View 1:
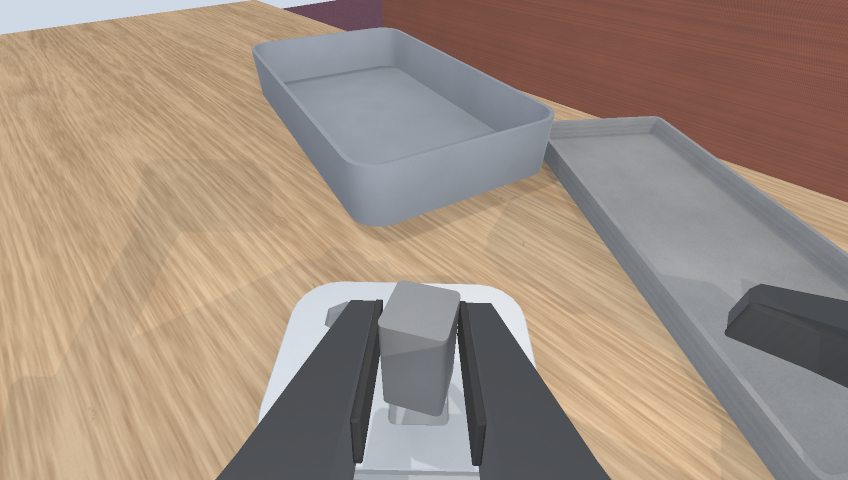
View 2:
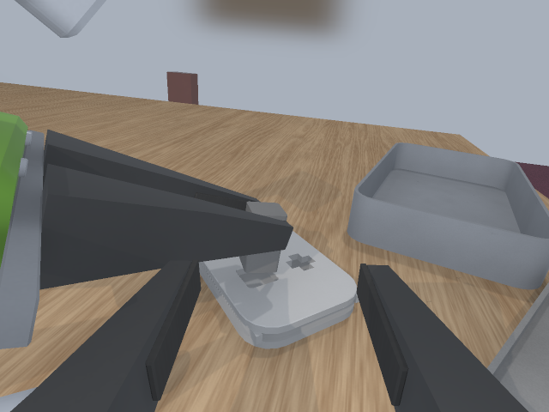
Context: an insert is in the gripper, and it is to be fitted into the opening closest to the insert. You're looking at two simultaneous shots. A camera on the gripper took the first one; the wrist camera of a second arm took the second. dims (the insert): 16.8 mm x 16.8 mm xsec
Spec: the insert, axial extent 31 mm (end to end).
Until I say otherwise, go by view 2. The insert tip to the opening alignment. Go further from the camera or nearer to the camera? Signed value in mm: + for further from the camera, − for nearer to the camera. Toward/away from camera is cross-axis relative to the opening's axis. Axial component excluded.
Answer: 0.0
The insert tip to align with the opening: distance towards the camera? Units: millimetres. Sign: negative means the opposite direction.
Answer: 0.0
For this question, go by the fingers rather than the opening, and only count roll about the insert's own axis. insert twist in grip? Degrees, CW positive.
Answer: +15.3°
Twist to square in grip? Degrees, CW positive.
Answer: -15.3°
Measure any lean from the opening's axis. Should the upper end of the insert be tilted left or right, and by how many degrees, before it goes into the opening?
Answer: Left, 5.3 degrees
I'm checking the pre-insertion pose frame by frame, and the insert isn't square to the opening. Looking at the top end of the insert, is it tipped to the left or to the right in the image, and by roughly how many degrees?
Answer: To the right, about 5.3°
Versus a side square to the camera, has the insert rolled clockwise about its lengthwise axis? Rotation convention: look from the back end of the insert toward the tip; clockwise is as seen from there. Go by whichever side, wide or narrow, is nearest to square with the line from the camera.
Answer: no
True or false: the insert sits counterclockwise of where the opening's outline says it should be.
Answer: False.
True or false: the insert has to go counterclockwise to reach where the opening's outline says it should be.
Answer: True.
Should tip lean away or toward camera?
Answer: away
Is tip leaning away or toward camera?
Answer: toward
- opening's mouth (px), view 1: (419, 394)
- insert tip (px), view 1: (419, 383)
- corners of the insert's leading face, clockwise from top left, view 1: (401, 353), (454, 366), (440, 418), (381, 401)
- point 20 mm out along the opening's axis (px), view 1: (419, 358)
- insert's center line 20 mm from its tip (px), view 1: (420, 337)
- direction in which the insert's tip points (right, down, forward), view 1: [-0.02, 0.81, 0.58]
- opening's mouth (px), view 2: (257, 274)
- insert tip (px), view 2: (257, 263)
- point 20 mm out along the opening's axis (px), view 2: (258, 241)
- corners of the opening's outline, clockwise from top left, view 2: (234, 270), (263, 262), (279, 279), (249, 288)
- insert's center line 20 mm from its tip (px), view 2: (263, 228)
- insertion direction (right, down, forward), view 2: [-0.08, 0.91, 0.41]
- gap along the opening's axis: 6.8 mm
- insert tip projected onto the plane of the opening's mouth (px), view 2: (257, 274)
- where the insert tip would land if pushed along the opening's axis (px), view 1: (419, 394)
